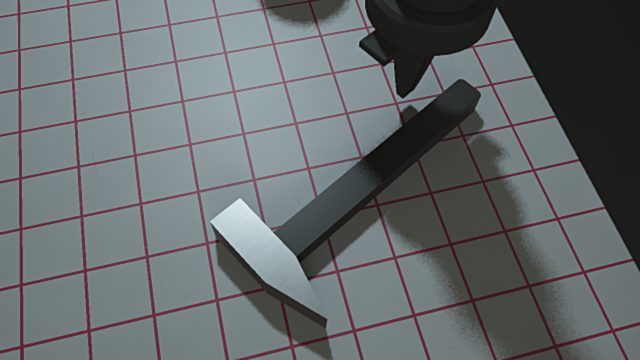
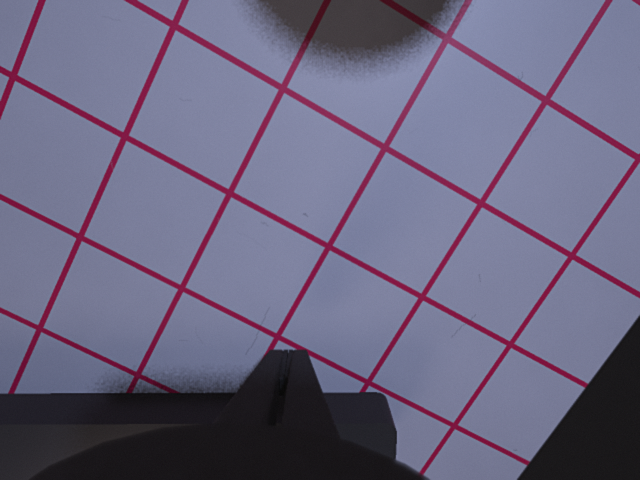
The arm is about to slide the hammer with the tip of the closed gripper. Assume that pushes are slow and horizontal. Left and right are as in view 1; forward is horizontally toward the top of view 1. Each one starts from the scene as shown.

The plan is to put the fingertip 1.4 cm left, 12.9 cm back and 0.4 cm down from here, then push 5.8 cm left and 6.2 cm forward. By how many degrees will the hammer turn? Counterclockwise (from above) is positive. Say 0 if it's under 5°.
39

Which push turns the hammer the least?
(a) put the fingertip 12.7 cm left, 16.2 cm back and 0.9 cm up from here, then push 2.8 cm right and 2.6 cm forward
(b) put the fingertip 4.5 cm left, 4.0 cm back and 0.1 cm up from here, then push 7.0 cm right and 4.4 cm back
(a)

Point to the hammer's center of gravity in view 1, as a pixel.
(280, 246)
